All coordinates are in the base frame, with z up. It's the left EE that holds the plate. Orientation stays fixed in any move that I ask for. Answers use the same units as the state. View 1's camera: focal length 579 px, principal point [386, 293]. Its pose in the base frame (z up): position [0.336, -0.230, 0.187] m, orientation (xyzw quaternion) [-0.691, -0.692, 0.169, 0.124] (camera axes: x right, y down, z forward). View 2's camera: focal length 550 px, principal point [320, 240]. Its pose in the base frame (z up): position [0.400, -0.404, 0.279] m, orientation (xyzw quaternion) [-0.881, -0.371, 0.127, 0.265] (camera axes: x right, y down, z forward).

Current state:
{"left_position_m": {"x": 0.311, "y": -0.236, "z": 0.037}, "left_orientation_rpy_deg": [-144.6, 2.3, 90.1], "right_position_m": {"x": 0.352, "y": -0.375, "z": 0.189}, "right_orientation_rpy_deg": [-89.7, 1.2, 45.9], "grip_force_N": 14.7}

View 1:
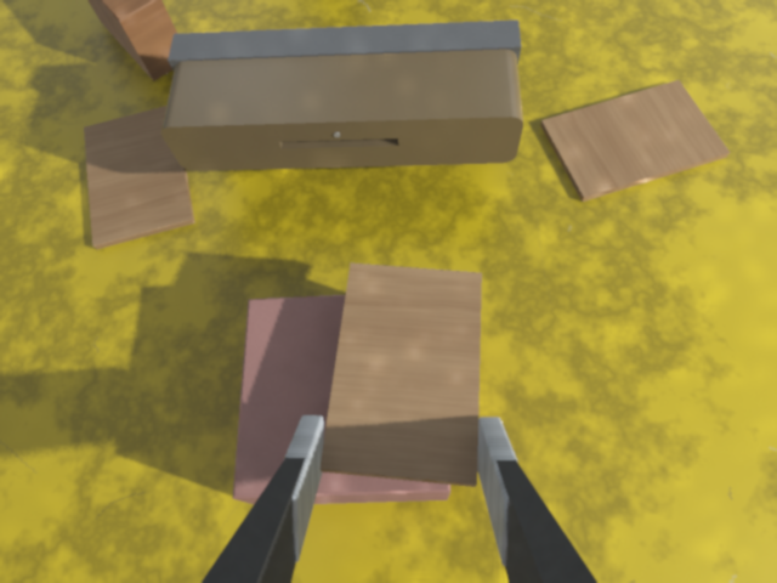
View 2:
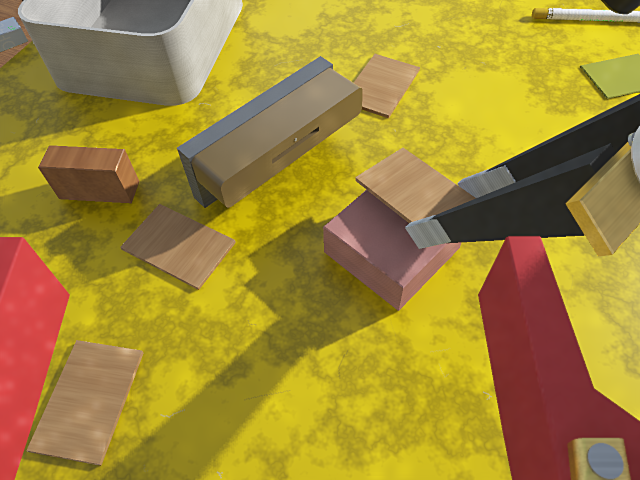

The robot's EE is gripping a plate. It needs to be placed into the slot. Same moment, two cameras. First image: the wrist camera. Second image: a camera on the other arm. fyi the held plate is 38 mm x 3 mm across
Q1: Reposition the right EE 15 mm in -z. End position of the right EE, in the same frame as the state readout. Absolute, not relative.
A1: {"x": 0.352, "y": -0.375, "z": 0.174}
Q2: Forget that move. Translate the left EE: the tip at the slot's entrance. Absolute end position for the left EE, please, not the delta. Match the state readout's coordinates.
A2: {"x": 0.265, "y": -0.261, "z": 0.037}
